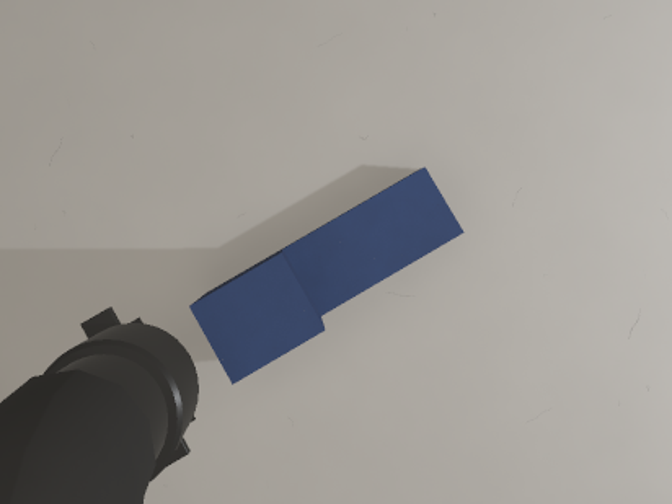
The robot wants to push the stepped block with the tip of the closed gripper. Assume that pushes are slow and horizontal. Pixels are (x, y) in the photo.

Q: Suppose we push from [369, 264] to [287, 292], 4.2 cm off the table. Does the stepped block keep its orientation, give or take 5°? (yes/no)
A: yes
